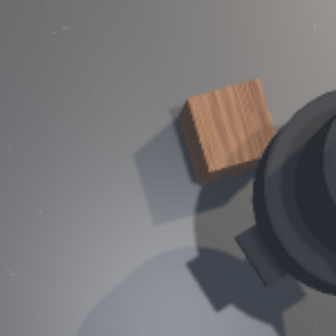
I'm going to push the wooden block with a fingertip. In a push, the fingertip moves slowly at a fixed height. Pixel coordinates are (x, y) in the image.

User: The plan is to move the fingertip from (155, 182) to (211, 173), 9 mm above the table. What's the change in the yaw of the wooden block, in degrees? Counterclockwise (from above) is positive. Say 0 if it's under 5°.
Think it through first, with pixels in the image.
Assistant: In the image, it goes mostly right.
The center of mass is at (228, 133). Projected to the push's height, it's at (224, 137).
The push's line passes below the center of mass.
Pushing right, below the center of mass, turns it counterclockwise.
Answer: 35
